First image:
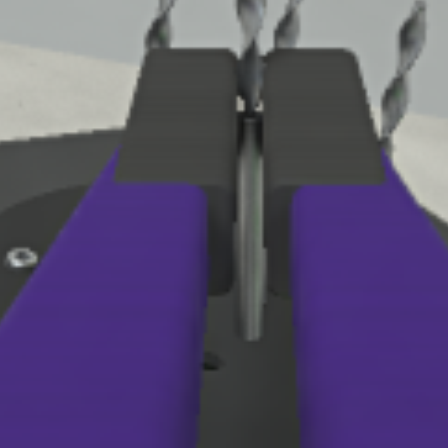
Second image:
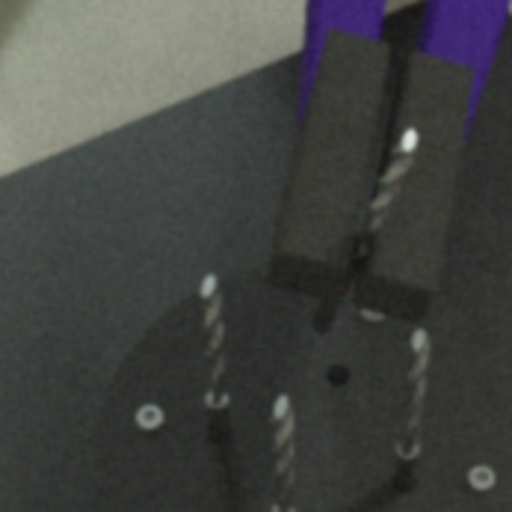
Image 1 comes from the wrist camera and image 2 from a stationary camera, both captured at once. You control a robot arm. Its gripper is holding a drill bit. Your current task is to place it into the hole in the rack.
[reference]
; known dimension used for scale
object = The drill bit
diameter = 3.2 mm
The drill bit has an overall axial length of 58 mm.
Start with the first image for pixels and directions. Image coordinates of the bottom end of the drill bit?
[249, 335]

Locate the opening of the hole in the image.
[207, 360]

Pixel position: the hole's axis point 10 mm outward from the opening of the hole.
[224, 286]

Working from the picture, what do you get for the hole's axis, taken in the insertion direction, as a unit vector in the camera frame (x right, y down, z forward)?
[-0.20, 0.92, 0.35]

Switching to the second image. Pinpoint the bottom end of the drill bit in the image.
[321, 324]

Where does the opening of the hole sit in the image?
[338, 375]

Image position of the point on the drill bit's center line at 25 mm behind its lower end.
[355, 252]

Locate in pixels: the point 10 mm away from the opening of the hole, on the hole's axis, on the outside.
[339, 343]

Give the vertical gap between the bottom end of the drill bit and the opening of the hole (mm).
7.1

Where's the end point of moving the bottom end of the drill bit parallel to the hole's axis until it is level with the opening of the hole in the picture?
[320, 346]

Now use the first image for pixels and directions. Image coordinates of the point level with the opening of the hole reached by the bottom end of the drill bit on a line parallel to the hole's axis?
[236, 388]

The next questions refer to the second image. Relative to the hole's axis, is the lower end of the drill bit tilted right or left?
Left

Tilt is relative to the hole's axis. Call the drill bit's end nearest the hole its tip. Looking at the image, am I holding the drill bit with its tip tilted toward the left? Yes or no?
Yes

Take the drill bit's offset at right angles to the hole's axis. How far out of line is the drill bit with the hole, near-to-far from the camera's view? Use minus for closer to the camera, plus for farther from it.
+4.9 mm

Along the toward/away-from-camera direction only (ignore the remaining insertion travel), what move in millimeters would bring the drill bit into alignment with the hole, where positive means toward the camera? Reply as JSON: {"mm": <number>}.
{"mm": 4.9}

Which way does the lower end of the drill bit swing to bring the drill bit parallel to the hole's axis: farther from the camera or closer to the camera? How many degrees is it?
5° closer

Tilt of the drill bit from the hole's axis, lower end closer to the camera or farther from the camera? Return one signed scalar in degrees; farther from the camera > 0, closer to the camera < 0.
5
